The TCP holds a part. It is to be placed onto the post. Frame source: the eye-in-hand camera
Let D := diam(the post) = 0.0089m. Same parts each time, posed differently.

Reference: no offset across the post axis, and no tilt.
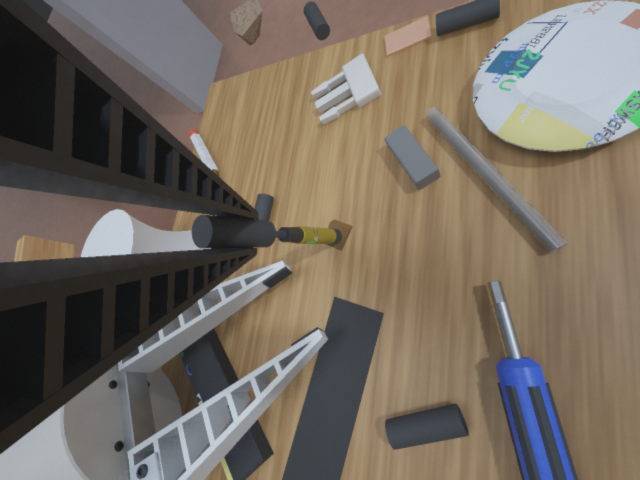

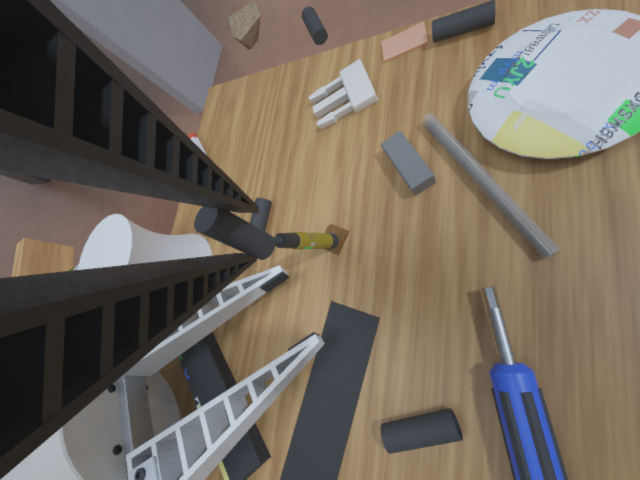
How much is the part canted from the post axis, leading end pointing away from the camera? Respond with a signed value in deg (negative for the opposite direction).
1.2
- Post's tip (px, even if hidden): (269, 240)

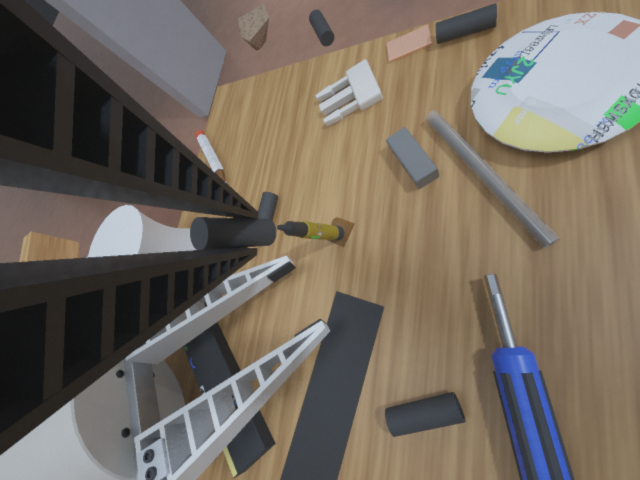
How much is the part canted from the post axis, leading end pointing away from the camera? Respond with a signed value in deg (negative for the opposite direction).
-4.1
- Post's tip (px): (278, 227)
